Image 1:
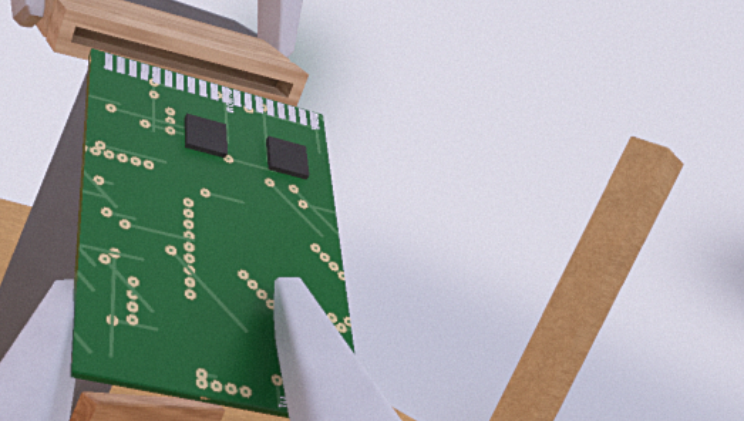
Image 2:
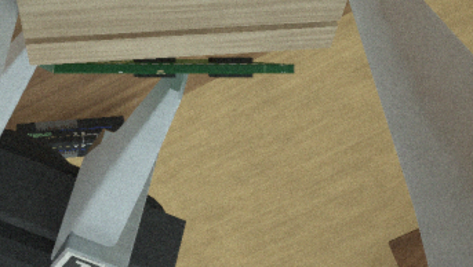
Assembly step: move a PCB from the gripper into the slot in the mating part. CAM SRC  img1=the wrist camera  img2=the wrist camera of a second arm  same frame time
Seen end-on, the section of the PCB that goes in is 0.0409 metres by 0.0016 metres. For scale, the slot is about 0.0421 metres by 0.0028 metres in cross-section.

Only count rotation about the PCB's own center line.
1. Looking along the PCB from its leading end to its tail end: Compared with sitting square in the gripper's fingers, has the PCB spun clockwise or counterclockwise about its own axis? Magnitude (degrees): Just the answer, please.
Counterclockwise, 22 degrees
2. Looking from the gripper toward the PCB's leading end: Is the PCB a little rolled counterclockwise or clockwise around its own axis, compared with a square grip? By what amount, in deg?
Clockwise, 22 degrees
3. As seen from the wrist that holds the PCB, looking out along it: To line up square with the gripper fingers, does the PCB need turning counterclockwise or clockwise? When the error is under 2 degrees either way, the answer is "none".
Counterclockwise
